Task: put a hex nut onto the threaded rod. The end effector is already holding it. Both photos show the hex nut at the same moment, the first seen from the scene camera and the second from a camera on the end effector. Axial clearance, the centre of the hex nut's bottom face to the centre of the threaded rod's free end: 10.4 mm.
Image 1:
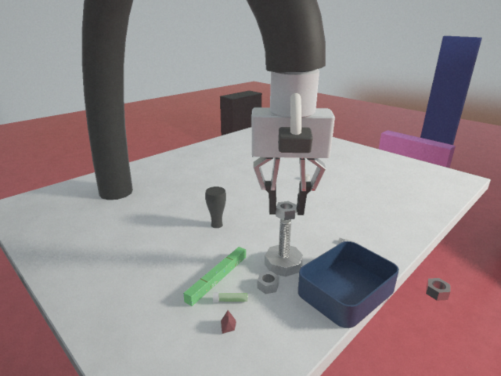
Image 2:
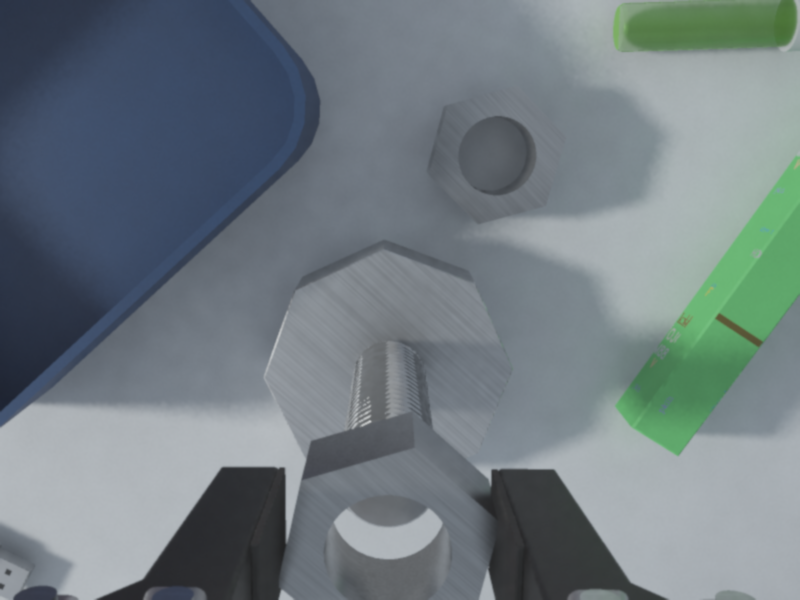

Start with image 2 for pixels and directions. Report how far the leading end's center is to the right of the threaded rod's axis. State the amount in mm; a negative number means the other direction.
+0.1
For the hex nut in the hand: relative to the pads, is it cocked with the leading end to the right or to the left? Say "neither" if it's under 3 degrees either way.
neither
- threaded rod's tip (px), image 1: [285, 220]
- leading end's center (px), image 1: [286, 215]
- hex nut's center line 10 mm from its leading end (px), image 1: [286, 209]
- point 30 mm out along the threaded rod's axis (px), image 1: [286, 204]
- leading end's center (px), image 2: [388, 506]
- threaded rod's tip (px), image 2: [388, 482]
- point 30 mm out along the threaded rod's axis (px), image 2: [387, 562]
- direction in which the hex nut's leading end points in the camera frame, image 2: [-0.01, -0.22, 0.98]
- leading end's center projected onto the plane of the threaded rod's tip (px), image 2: [388, 482]
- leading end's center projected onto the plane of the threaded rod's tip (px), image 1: [285, 220]
